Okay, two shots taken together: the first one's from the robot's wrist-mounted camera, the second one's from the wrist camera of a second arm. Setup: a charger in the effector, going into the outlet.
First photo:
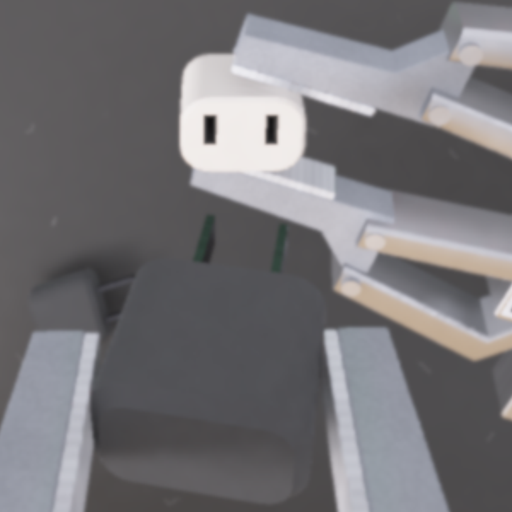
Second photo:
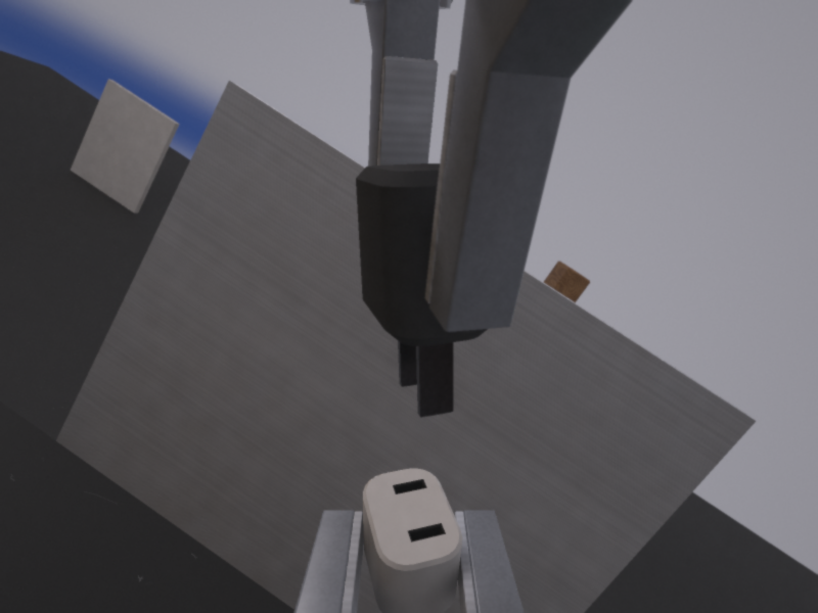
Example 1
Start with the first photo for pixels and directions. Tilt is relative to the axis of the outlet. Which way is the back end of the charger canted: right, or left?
It's canted left.

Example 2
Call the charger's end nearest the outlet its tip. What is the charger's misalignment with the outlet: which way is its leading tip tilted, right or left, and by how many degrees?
Right, 11 degrees
